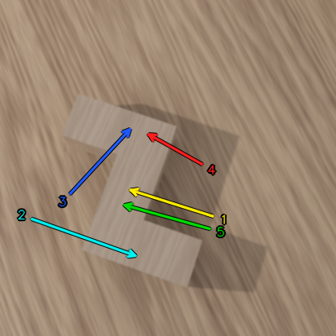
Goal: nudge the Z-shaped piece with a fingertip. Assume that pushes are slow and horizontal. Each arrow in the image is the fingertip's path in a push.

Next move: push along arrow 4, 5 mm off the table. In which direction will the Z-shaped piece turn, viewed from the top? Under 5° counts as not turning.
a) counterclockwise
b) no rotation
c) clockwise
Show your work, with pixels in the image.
The push goes from (201, 164) to (148, 134).
In the image, it goes mostly left.
The center of mass is at (131, 190).
The push's line passes above the center of mass.
Pushing left, above the center of mass, turns it counterclockwise.
Answer: a
